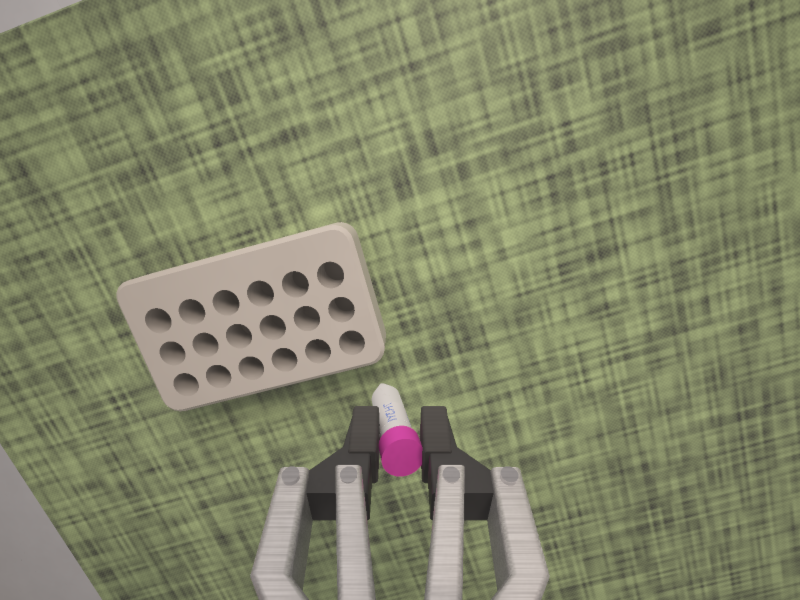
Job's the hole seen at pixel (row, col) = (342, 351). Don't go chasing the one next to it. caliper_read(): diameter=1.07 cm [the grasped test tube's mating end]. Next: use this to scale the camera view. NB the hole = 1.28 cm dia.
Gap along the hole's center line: 38.7 mm
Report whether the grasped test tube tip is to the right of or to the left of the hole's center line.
Right
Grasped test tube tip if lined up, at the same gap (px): (340, 377)
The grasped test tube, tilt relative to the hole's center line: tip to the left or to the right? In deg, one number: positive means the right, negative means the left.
-10
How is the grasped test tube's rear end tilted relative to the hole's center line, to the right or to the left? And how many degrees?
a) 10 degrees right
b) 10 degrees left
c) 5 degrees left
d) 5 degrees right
a
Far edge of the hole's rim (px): (349, 354)
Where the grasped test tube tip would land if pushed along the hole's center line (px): (385, 350)
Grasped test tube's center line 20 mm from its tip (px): (390, 413)
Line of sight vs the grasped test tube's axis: 29 degrees
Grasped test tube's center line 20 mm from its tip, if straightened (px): (379, 412)
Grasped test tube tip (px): (382, 386)
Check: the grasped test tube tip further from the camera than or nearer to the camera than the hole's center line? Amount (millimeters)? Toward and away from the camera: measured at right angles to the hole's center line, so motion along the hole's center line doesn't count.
Further, 0.4 mm
